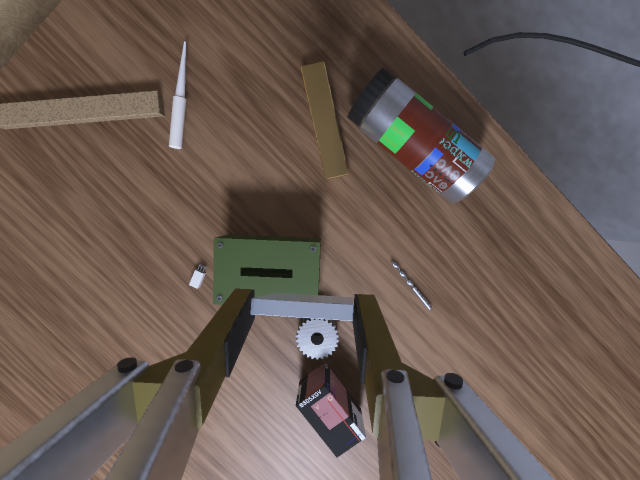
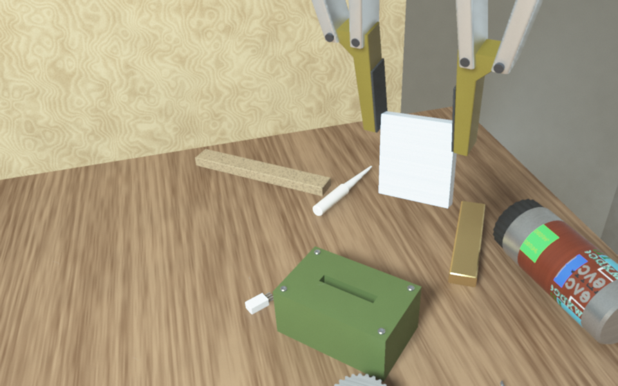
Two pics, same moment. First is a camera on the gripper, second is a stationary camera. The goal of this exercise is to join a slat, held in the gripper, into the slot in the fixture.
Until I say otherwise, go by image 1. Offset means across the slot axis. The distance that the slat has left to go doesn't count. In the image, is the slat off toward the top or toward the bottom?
Top
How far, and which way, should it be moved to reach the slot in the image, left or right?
42 mm left
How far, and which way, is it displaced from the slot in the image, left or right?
42 mm right
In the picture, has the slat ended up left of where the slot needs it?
No
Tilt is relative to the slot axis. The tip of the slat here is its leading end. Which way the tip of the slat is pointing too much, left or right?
It points too much to the right.
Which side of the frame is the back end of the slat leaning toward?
Left
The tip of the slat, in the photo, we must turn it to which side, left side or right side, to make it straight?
left
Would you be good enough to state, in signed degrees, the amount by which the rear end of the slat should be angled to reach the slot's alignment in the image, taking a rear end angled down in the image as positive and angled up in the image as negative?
+11°
